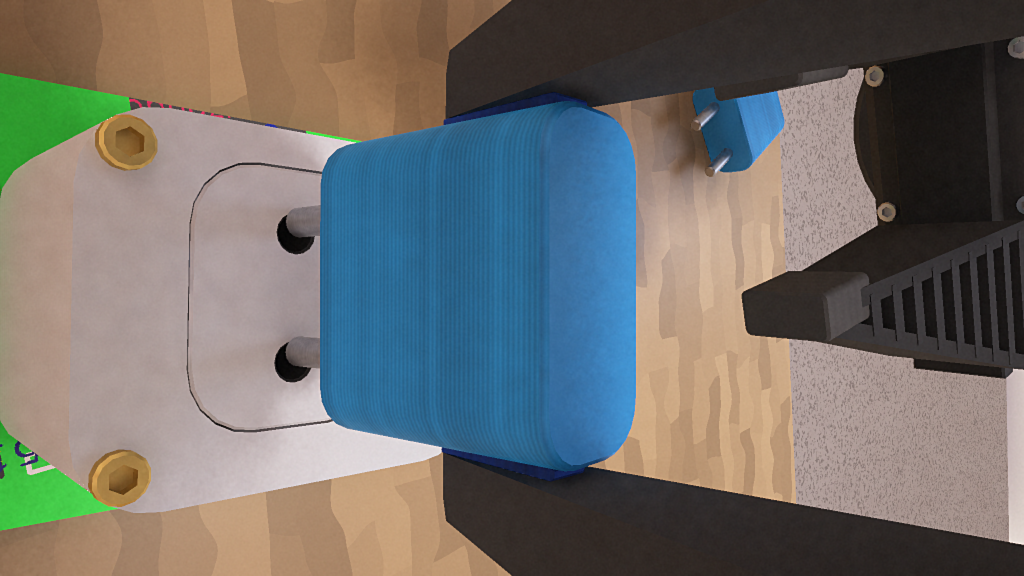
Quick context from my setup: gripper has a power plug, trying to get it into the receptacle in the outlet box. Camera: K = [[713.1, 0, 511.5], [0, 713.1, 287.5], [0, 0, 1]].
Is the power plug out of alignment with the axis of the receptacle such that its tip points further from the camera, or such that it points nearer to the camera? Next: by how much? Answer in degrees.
Nearer, 6°
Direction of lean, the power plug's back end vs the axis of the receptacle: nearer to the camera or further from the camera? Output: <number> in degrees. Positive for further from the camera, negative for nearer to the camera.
6
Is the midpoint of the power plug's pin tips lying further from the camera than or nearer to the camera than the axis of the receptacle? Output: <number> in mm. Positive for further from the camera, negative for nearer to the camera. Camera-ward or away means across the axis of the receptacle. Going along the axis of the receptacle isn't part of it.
0
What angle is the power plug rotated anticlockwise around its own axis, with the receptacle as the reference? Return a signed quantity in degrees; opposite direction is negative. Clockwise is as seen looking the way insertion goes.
1
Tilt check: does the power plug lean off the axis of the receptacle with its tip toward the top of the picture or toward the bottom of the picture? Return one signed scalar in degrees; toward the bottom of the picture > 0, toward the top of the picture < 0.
1
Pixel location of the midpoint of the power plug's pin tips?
[296, 286]
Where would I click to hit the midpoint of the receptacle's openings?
[295, 297]
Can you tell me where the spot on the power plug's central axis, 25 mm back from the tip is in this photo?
[413, 286]
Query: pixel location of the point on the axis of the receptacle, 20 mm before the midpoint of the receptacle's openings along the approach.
[371, 300]
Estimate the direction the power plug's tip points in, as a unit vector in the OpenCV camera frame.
[-0.78, 0.00, 0.63]
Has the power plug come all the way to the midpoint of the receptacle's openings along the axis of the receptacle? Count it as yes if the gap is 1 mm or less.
Yes
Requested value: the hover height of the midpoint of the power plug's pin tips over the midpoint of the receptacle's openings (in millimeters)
0 mm
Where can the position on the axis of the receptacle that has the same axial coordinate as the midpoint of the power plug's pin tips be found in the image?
[296, 297]
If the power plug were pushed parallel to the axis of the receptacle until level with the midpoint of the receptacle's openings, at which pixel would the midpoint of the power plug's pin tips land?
[295, 286]
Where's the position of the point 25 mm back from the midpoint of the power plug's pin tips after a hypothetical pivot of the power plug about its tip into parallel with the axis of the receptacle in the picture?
[397, 288]
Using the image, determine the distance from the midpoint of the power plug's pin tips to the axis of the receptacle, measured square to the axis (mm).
2 mm
